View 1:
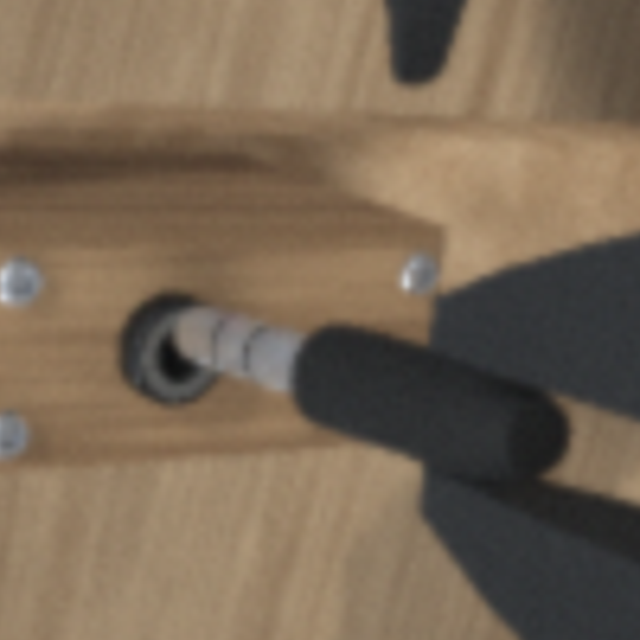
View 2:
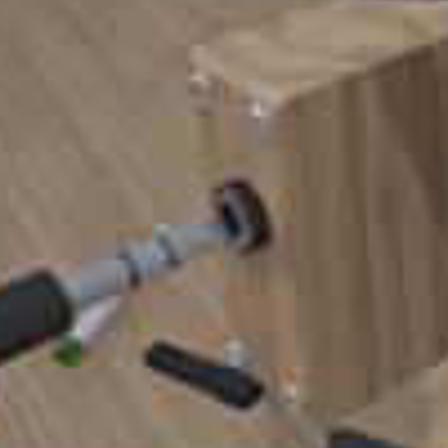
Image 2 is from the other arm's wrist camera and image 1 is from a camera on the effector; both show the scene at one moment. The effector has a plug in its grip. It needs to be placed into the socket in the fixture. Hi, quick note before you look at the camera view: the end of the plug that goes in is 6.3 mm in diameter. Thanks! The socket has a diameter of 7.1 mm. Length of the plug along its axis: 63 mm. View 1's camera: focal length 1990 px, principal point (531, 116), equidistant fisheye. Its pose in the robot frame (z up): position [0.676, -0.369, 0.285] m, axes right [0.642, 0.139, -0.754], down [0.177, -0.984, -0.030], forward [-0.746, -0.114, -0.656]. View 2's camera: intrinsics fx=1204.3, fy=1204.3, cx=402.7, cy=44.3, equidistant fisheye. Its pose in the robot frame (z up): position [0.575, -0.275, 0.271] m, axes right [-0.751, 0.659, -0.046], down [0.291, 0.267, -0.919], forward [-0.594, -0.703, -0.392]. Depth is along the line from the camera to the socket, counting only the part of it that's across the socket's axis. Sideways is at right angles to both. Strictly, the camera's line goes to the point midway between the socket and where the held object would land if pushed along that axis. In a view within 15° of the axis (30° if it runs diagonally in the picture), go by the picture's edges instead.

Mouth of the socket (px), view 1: (182, 354)
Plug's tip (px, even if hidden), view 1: (197, 332)
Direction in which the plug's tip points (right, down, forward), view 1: [-0.60, -0.05, 0.80]
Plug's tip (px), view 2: (206, 232)
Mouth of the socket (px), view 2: (231, 221)
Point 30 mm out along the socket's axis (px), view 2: (77, 288)
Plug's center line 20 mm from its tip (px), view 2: (107, 277)
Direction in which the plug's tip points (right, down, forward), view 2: [0.66, -0.25, 0.70]
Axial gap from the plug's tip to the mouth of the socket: 0.0077 m
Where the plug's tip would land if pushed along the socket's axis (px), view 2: (245, 215)
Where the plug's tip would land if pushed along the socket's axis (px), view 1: (163, 314)

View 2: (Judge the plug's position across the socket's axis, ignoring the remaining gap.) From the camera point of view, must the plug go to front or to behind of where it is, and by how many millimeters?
To behind, 5.7 mm

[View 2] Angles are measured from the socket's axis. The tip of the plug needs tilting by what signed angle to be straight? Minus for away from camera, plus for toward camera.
+8°

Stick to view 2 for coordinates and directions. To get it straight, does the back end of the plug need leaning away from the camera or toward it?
Away from the camera

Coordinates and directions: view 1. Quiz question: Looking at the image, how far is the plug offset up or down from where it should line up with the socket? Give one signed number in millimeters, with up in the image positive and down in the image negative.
+3.0 mm

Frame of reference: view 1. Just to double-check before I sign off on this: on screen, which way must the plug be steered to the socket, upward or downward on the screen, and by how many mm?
Downward, 3.0 mm
